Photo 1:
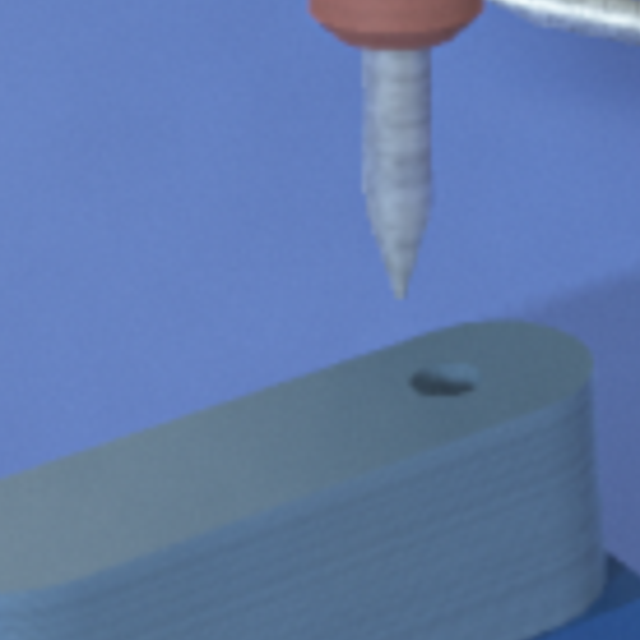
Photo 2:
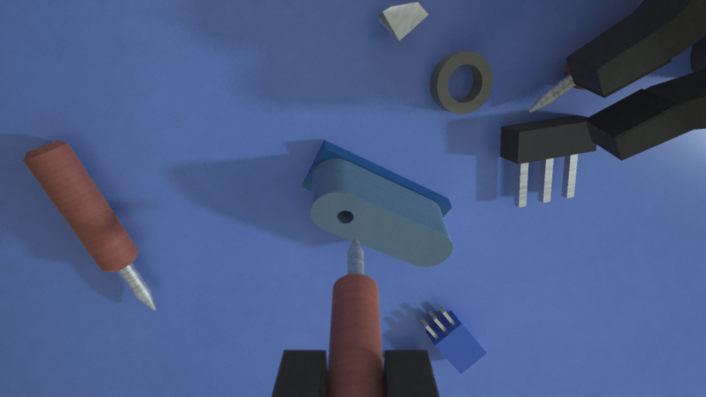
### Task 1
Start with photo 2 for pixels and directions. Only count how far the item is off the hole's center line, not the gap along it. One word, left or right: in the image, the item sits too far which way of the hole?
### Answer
right
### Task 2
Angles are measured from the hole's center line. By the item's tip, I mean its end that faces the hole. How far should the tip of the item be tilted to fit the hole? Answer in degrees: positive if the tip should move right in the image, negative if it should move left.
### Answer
-3°
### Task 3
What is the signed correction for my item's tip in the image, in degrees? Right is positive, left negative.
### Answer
-3°
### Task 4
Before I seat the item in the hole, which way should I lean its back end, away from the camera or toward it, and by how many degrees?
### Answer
Away from the camera, by 4 degrees.
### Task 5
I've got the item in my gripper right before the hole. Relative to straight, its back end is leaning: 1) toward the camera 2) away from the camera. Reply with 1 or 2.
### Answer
1
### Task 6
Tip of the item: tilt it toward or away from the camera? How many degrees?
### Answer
Toward, 4°
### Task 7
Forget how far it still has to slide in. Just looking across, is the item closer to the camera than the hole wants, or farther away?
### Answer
farther away
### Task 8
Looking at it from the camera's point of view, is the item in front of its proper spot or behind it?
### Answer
behind
